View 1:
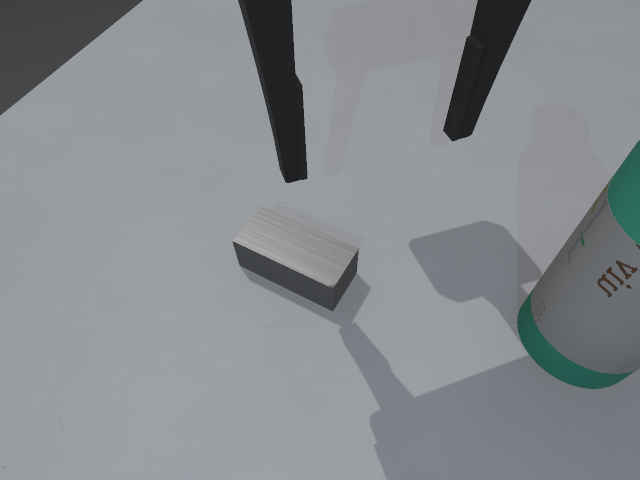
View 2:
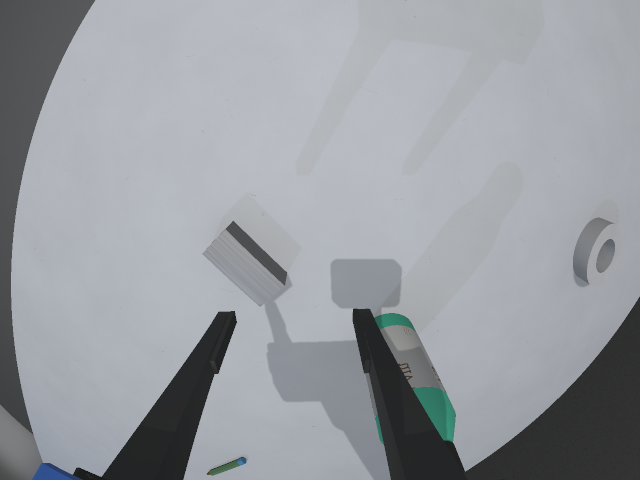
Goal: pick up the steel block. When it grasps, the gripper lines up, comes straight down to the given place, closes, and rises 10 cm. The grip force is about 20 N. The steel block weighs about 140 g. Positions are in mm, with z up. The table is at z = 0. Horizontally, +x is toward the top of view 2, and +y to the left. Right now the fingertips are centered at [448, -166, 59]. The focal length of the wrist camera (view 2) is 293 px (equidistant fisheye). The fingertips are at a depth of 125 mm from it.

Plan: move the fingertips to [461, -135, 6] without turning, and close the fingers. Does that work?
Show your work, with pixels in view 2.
Open fingertips: [205, 247] and [288, 245]
Their height above the table: 6 mm
Way in: clear.
The fingers overlap it by 12 mm from their tips.
Width at the pads: 30 mm
Once gripped, the pads press on it about 10° from head-on.
Weight: about 140 g
Center of mass: [246, 263], 13 mm horizontally from the middle of where it's gripped
The pads can hold that.
Answer: Yes
